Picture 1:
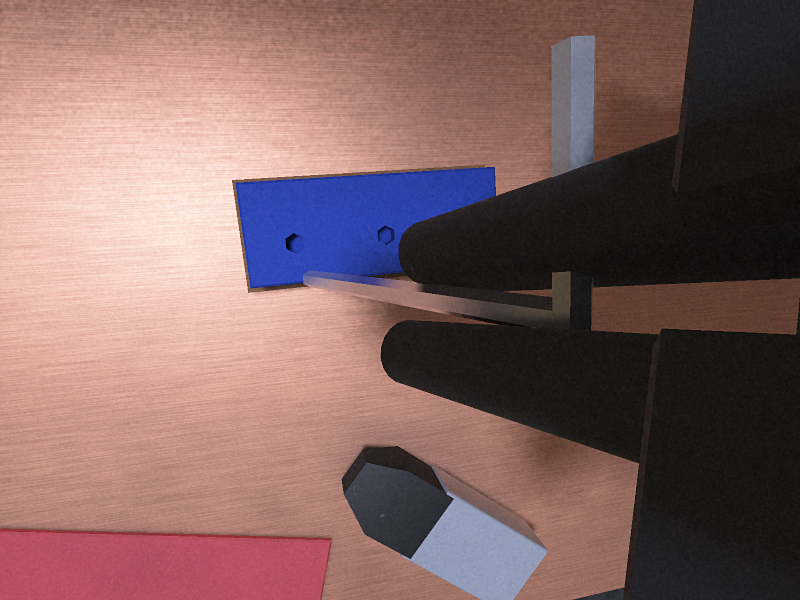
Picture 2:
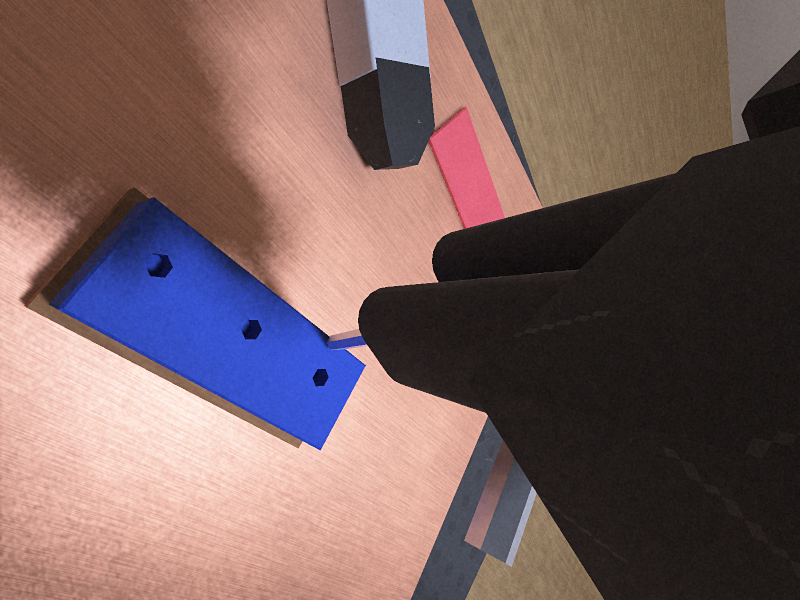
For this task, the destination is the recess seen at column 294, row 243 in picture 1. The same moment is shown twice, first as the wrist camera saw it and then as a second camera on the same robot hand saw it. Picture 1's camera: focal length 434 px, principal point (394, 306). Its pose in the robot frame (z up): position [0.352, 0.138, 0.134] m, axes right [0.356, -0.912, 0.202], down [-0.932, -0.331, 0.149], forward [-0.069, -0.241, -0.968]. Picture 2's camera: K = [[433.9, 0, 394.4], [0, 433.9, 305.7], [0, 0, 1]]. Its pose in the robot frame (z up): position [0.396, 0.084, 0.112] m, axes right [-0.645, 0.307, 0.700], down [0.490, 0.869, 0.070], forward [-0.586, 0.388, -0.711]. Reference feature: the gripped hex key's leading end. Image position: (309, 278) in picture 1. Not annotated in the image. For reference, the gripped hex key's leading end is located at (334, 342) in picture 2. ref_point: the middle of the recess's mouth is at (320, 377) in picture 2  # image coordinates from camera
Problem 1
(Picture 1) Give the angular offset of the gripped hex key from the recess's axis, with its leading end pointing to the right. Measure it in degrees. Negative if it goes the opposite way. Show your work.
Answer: Leading end at (309, 278)
50 mm back along its center line: (420, 295)
If it were straight, that would be at (313, 308)
The difference has a component of 109.6 px to the right
At about 6.34 px/mm, that's 109.6 / 6.34 = 17.3 mm
Its tail end leans asin(17.3 / 50) = 20° that way, so its leading end points to the left
=> -20
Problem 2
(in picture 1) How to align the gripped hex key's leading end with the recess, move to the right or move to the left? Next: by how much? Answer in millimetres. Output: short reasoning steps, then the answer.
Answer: Leading end at (309, 278), recess at (294, 243)
Gap along the axis ≈ 1.2 mm
Pushed straight in, it lands at (309, 278)
Its miss has a component of 13.8 px to the right
Scale that way ≈ 3.91 px/mm
Offset = 13.8 / 3.91 = 3.5 mm
=> Left, 3.5 mm
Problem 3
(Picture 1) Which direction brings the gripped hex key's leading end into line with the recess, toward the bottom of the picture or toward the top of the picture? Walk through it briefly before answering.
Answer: Leading end at (309, 278), recess at (294, 243)
Gap along the axis ≈ 1.2 mm
Pushed straight in, it lands at (309, 278)
Its miss has a component of 35.0 px toward the bottom of the picture
Scale that way ≈ 3.85 px/mm
Offset = 35.0 / 3.85 = 9.1 mm
=> Up
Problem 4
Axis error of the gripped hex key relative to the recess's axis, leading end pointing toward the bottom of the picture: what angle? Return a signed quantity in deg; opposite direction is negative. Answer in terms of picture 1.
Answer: 1
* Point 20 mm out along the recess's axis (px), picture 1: (292, 244)
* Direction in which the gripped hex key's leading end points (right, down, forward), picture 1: [-0.53, -0.11, 0.84]
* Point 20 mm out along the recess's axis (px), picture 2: (370, 393)
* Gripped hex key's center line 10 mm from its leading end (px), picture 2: (348, 340)
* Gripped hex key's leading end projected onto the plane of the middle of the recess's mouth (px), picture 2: (331, 342)
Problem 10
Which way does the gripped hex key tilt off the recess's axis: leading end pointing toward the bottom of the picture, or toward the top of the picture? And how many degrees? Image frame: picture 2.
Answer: Down, 6°
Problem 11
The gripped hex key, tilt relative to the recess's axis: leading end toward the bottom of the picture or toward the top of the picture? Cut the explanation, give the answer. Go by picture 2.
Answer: Down
